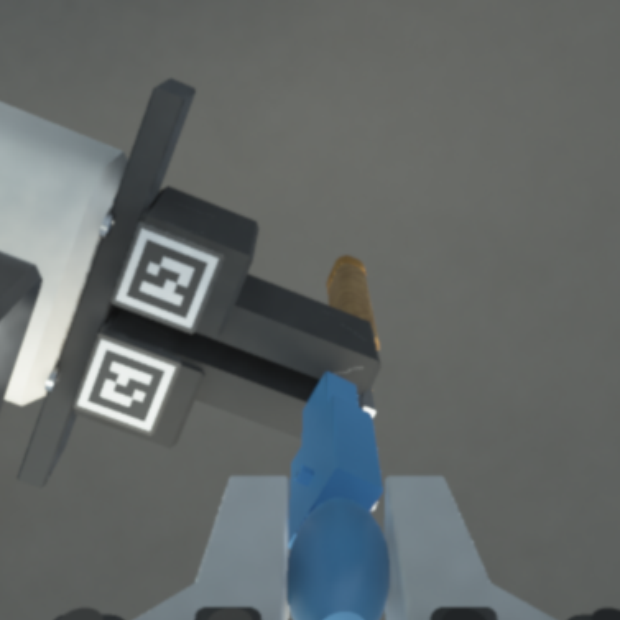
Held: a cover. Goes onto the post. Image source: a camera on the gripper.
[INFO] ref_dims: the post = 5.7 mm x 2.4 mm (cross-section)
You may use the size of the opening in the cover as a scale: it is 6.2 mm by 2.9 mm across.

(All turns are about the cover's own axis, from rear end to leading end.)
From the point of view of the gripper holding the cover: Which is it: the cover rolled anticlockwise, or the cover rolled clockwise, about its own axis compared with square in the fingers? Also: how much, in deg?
clockwise, 28°

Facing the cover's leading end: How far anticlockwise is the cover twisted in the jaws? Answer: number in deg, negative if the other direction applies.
28

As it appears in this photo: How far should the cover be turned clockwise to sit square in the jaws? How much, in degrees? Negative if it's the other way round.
-28

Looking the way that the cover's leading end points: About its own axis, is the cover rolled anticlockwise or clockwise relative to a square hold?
clockwise
